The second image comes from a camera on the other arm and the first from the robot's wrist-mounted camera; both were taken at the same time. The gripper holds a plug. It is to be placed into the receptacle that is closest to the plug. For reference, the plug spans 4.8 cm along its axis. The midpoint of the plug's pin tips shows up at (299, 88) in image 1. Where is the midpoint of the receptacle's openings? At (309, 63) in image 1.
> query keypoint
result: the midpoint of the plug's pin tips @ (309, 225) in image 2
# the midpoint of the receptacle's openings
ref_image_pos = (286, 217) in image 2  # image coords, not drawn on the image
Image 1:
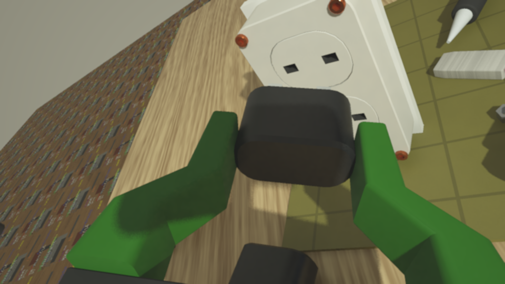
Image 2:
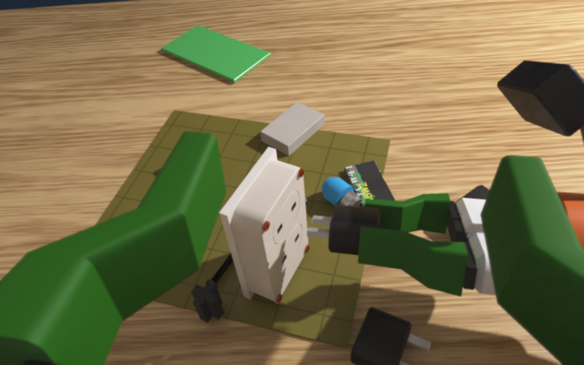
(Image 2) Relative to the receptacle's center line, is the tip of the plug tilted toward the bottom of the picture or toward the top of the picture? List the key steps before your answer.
Tip at (309, 225)
30 mm back along its center line: (352, 229)
If it were straight, that would be at (349, 239)
The difference has a component of 10.4 px toward the top of the picture
At about 1.44 px/mm, that's 10.4 / 1.44 = 7.2 mm
Its rear end leans asin(7.2 / 30) = 14° that way, so its tip points toward the bottom of the picture
Answer: Down
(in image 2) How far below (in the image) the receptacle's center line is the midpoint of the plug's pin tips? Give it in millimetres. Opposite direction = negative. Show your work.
Tip at (309, 225), receptacle at (286, 217)
Gap along the axis ≈ 18.4 mm
Pushed straight in, it lands at (286, 217)
Its miss has a component of 0.3 px toward the top of the picture
Scale that way ≈ 1.38 px/mm
Offset = 0.3 / 1.38 = 0.2 mm
Answer: -0.2
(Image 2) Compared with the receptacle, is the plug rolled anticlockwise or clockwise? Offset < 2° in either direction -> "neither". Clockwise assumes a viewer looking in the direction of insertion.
Clockwise
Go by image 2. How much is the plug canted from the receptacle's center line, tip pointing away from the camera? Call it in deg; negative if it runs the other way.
-8
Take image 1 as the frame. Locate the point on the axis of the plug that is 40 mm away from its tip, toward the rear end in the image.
(293, 148)
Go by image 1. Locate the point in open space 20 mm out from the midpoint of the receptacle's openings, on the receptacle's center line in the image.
(297, 90)
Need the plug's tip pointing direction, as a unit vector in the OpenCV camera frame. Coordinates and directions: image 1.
[0.15, -0.69, 0.71]
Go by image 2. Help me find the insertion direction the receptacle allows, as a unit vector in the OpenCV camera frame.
[-0.89, -0.29, 0.35]
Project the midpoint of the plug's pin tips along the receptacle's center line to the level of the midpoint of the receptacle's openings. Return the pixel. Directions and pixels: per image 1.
(309, 63)
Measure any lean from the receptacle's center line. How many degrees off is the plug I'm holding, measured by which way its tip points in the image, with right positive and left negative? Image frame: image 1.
-11°
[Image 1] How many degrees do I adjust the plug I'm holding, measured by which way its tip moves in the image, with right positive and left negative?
11°
